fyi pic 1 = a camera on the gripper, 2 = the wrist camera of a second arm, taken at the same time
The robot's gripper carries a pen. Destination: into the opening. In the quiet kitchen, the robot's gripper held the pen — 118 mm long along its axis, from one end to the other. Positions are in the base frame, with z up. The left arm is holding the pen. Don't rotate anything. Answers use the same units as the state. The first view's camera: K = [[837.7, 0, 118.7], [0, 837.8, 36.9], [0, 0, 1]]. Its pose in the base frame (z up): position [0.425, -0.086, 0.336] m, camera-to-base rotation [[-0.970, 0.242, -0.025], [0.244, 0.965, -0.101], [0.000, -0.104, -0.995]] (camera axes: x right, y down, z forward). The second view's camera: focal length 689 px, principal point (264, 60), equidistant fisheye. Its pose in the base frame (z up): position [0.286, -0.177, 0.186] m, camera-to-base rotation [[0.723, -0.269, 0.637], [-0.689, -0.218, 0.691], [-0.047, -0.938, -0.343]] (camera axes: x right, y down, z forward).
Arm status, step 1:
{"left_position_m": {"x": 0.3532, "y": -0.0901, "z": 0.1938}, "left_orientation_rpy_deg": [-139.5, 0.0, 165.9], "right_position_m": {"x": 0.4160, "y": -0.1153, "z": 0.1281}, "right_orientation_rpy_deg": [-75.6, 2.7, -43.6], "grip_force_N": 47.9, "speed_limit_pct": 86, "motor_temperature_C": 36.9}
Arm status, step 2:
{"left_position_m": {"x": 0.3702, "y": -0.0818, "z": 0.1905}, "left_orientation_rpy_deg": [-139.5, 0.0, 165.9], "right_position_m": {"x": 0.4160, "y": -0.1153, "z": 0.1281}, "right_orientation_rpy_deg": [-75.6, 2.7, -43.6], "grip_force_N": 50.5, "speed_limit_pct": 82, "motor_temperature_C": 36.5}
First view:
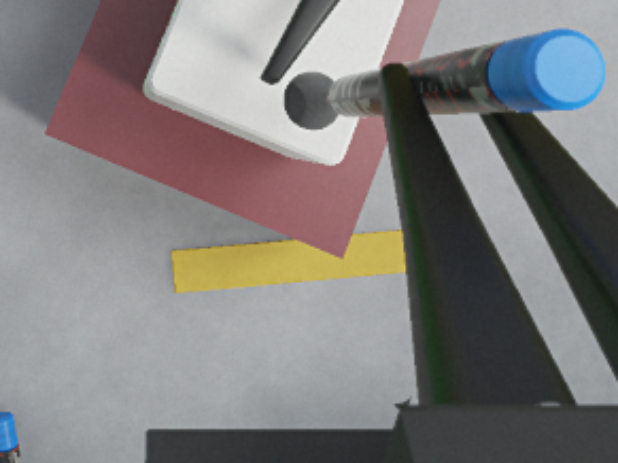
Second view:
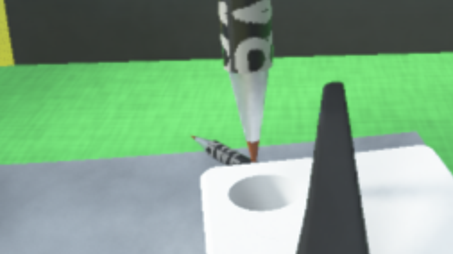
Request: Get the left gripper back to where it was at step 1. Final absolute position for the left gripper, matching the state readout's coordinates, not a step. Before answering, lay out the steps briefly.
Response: Now at {"x": 0.3702, "y": -0.0818, "z": 0.1905}
Move by {"x": -0.0170, "y": -0.0083, "z": 0.0033}
x: 0.3702 - 0.0170 = 0.3532
y: -0.0818 - 0.0083 = -0.0901
z: 0.1905 + 0.0033 = 0.1938
So: {"x": 0.3532, "y": -0.0901, "z": 0.1938}

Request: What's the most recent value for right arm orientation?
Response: [-75.6, 2.7, -43.6]

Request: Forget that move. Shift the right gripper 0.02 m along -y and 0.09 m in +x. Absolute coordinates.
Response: {"x": 0.5060, "y": -0.1353, "z": 0.1281}

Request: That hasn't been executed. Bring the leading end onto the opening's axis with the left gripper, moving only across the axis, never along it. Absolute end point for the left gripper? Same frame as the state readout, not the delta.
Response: {"x": 0.3721, "y": -0.0822, "z": 0.1905}
